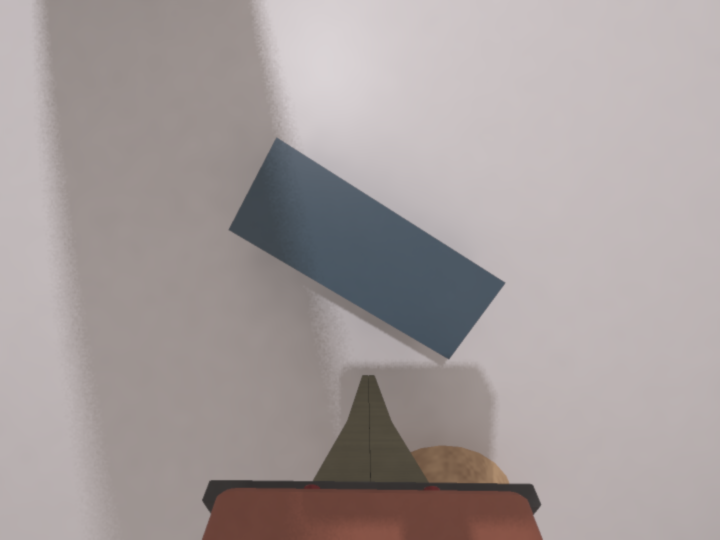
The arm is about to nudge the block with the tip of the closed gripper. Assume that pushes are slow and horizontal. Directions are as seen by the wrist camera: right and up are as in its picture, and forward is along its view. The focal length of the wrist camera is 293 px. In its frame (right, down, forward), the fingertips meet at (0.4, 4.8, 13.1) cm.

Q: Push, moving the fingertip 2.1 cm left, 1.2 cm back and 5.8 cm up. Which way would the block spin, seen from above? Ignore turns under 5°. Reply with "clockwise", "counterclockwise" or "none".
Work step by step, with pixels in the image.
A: The push goes from (368, 378) to (317, 245).
In the image, it goes mostly up.
The center of mass is at (368, 251).
The push's line passes left of the center of mass.
Pushing up, left of the center of mass, turns it clockwise.
Answer: clockwise

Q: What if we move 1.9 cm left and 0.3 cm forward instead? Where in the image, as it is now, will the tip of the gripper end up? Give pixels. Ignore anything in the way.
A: (326, 376)

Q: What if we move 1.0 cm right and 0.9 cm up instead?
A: (391, 357)

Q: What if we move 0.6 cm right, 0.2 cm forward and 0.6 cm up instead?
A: (381, 363)
